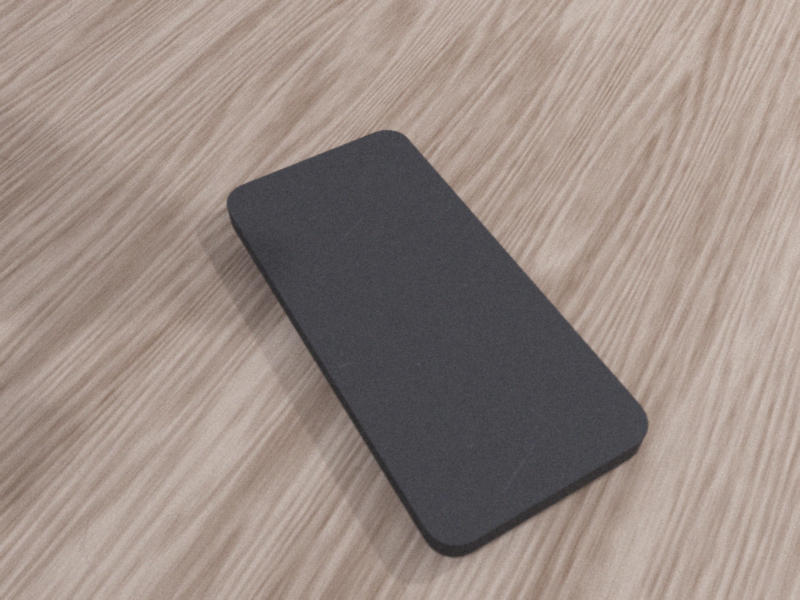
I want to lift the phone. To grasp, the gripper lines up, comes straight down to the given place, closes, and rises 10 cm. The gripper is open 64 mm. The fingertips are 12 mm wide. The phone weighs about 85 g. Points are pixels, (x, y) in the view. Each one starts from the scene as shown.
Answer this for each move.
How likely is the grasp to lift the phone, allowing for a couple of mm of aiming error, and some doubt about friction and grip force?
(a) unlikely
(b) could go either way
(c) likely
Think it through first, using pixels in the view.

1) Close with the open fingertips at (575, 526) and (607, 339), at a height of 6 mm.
Way in: clear.
The fingers overlap it by 4 mm from their tips.
They meet a corner or a slope.
That's too steep for friction to hold.
Answer: a

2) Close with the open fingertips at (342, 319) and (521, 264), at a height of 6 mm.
Way in: a finger hits the phone at (345, 328).
Answer: a
